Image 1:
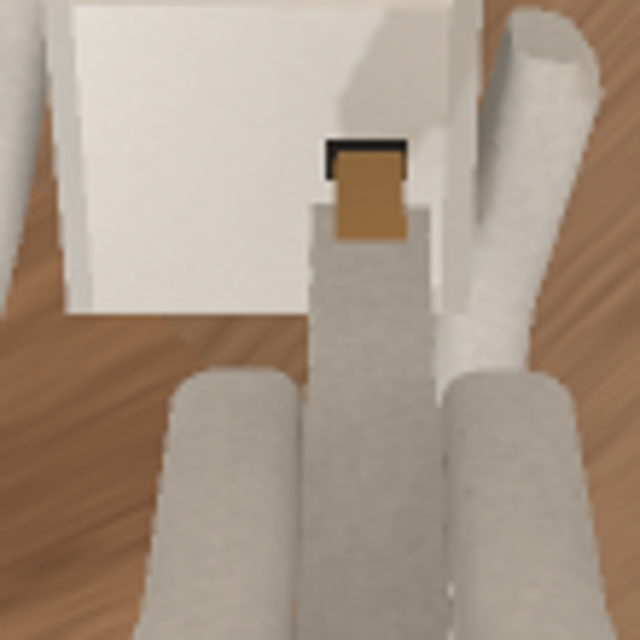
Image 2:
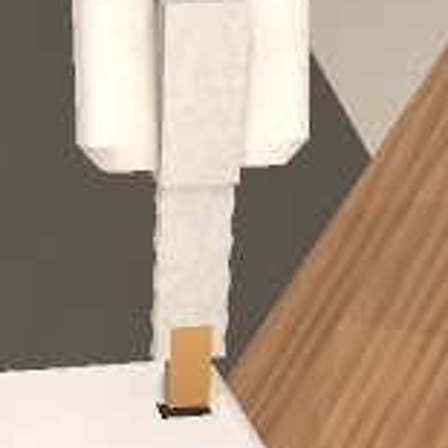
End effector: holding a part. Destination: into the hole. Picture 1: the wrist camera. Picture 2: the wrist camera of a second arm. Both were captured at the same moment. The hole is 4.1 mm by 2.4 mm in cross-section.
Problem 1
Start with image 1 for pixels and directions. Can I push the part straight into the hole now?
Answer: Yes. It's lined up and straight, so push it straight in.
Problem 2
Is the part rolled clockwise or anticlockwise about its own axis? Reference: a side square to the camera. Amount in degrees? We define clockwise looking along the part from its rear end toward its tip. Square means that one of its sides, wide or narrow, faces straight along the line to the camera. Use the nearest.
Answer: Clockwise, 0.8 deg
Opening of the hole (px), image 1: x=366, y=160
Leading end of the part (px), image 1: x=369, y=165
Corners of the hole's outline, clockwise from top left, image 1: x=328, y=142, x=405, y=142, x=404, y=178, x=328, y=178
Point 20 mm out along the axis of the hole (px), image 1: x=367, y=422
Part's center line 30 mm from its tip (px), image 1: x=372, y=595
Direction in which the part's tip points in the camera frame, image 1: [-0.01, -0.57, 0.82]
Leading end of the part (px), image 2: x=185, y=402
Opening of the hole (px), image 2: x=184, y=409
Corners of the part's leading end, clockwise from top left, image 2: x=163, y=398, x=203, y=395, x=209, y=405, x=168, y=408
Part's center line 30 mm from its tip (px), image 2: x=201, y=49
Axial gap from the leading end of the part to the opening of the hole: 0.6 mm
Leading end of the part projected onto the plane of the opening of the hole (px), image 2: x=185, y=408
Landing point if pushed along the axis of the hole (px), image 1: x=369, y=158
